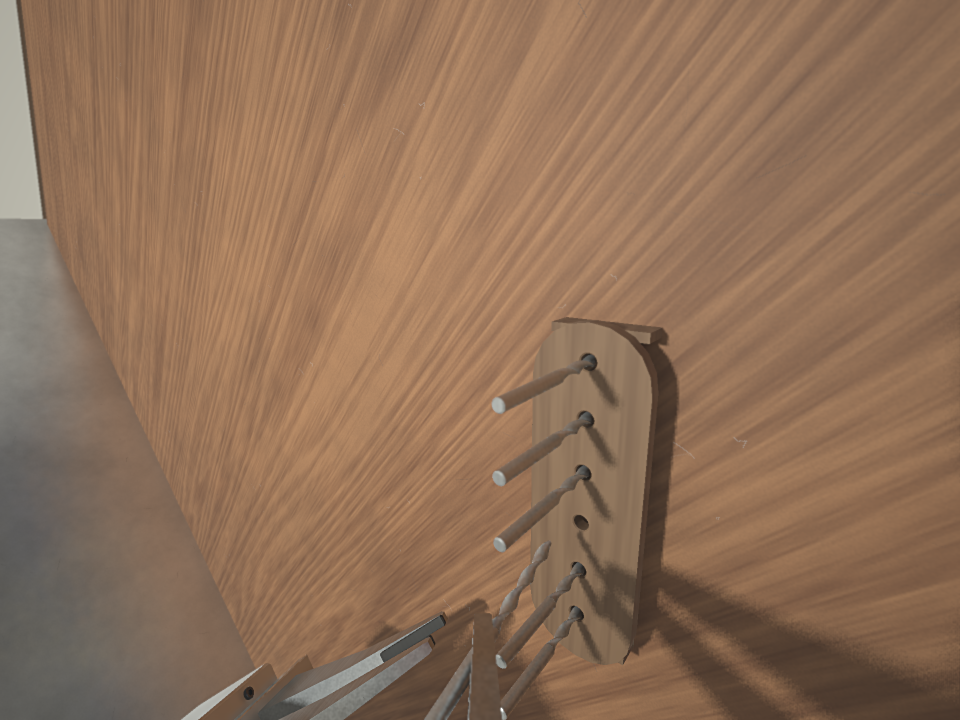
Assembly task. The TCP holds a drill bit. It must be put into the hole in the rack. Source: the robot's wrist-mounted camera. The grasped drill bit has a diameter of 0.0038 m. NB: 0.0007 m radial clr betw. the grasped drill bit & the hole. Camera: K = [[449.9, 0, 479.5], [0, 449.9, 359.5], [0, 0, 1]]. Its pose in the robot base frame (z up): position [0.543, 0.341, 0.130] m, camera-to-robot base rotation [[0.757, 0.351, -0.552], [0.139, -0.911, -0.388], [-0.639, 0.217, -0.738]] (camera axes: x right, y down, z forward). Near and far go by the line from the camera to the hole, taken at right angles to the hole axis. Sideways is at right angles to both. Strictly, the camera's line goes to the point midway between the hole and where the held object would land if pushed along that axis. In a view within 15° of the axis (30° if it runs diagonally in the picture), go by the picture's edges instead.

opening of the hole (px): (580, 523)
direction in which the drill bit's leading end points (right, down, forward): [0.54, -0.35, 0.77]

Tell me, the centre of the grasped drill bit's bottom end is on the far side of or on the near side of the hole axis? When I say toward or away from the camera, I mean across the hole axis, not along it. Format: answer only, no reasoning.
far side

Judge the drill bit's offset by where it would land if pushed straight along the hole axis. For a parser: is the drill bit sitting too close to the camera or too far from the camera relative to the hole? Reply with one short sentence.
It is too far from the camera.

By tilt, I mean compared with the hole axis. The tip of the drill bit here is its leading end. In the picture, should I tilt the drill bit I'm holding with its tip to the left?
No

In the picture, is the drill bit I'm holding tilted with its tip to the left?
Yes
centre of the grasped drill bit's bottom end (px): (548, 544)
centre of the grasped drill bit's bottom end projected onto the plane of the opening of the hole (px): (572, 520)

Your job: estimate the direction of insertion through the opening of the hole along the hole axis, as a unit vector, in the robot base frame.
[0.00, 0.00, -1.00]

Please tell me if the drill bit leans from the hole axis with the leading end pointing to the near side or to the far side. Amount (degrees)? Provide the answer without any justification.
2° to the near side

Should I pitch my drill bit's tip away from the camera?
Yes.

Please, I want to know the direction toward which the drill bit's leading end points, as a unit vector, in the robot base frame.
[-0.13, 0.09, -0.99]
